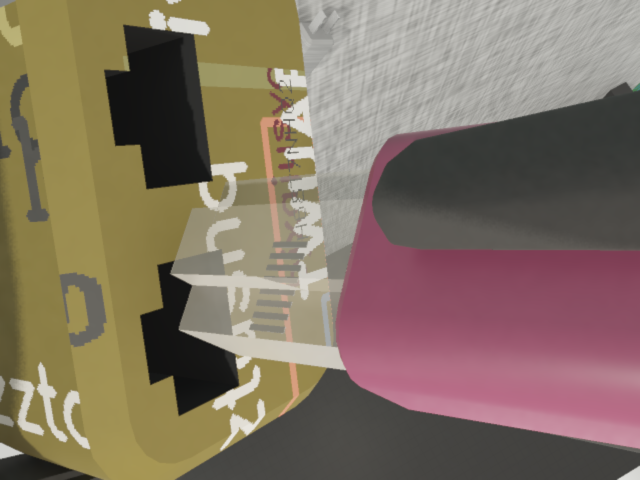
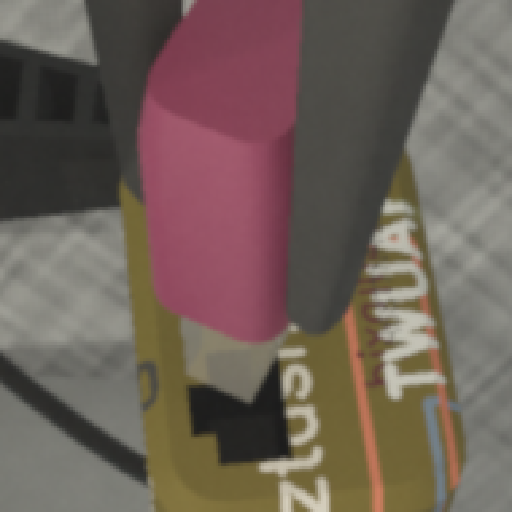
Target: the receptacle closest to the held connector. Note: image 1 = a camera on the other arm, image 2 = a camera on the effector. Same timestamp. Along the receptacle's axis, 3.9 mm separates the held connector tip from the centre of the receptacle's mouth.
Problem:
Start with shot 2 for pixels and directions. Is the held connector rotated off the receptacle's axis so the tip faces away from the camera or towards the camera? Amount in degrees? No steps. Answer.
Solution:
1° away
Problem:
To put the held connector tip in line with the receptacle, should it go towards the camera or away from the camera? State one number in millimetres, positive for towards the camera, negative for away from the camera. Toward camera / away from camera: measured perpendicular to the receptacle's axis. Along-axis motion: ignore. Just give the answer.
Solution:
4.9
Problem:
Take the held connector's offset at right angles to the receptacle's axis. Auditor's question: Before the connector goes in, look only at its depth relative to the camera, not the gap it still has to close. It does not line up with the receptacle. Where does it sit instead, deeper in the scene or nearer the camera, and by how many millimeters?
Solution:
Deeper in the scene, 4.9 mm
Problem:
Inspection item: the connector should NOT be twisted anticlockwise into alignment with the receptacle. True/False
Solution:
False
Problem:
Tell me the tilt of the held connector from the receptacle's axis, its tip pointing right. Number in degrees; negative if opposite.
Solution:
1
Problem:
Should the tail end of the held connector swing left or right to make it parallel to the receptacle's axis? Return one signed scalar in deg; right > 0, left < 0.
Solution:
1
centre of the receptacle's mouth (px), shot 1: [201, 329]
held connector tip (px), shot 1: [230, 269]
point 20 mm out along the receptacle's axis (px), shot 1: [425, 349]
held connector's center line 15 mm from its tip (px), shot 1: [402, 273]
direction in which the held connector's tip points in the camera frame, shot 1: [-0.80, 0.01, 0.60]
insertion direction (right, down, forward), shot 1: [-0.81, 0.02, 0.59]
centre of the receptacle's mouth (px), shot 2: [248, 405]
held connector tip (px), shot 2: [245, 340]
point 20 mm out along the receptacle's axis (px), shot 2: [253, 300]
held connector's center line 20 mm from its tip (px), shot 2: [246, 227]
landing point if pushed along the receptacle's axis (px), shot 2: [245, 359]
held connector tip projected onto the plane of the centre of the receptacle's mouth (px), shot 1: [195, 269]
